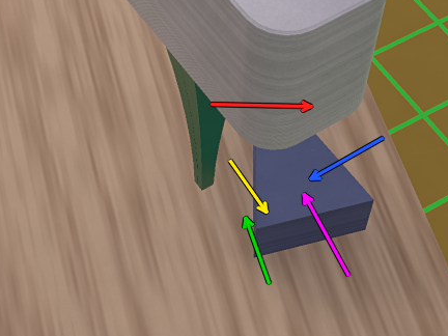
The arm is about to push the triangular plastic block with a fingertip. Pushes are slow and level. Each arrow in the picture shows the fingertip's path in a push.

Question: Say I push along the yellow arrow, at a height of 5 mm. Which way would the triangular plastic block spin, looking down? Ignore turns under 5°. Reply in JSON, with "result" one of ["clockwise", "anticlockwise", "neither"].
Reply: {"result": "anticlockwise"}
